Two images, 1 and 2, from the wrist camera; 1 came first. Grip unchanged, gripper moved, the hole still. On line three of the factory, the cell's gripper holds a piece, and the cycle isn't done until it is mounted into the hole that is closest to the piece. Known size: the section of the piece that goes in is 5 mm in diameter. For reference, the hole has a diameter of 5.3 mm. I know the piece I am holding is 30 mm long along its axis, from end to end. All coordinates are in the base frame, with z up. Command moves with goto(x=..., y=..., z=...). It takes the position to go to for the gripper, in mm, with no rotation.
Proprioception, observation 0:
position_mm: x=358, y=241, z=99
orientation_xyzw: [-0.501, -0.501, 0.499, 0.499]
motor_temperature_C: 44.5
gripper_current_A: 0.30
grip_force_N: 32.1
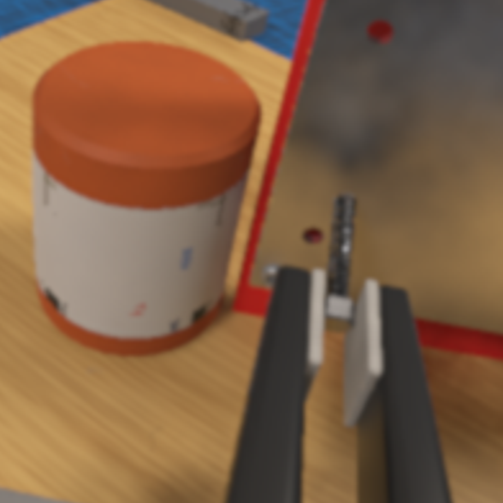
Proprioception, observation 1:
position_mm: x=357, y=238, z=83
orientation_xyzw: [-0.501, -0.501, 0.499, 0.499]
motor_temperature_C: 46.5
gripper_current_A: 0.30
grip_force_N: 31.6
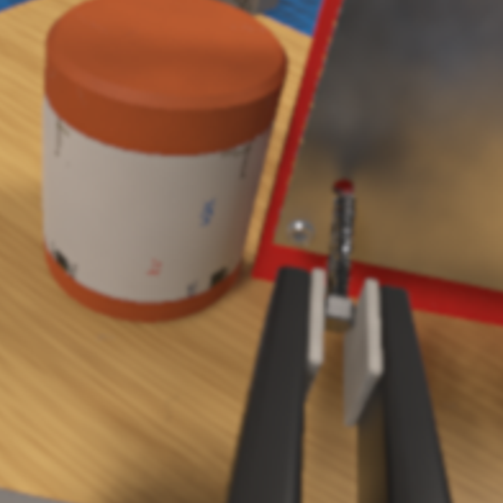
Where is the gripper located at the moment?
x=357, y=238, z=83

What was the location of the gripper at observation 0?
x=358, y=241, z=99

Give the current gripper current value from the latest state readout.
0.30 A
